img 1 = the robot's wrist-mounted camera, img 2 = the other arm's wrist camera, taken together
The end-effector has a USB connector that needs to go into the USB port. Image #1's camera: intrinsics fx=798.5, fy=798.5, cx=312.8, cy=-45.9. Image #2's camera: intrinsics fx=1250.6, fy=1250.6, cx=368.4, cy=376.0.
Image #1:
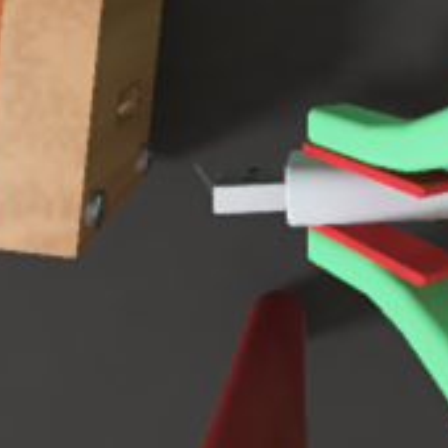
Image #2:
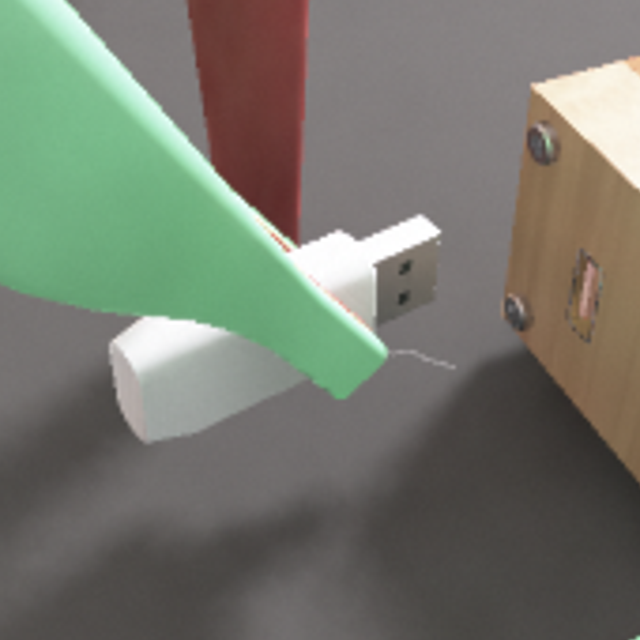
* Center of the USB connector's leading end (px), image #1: x=219, y=189
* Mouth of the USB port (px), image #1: x=128, y=102
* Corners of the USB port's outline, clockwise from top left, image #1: x=120, y=95, x=138, y=83, x=136, y=109, x=117, y=124
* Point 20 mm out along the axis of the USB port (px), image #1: x=242, y=115
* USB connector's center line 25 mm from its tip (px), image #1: x=367, y=182
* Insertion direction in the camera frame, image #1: [-0.99, -0.10, 0.03]
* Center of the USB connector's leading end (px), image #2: x=428, y=258
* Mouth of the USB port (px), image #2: x=584, y=296
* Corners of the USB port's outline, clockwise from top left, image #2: x=581, y=251, x=601, y=273, x=587, y=341, x=568, y=319
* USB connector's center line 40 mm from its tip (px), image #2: x=166, y=376
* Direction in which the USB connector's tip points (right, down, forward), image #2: [0.81, -0.40, 0.42]
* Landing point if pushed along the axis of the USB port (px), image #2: x=540, y=223
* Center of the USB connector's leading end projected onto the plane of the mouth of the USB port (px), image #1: x=115, y=178
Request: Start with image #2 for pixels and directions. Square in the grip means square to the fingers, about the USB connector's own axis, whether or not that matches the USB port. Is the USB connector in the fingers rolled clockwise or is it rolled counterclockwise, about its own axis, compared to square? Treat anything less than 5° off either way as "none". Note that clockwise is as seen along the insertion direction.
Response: none
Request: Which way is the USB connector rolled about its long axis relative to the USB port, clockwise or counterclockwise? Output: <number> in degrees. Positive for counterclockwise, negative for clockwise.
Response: 0.0
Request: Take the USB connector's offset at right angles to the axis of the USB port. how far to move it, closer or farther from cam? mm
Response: closer, 5.6 mm
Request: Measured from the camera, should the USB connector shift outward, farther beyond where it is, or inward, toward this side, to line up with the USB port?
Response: Inward
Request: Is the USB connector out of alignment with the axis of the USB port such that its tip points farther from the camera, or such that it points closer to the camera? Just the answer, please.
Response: Farther
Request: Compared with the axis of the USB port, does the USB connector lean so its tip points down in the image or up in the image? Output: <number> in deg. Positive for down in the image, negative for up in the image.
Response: -6.4
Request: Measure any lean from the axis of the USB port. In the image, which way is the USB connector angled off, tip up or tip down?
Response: Tip up
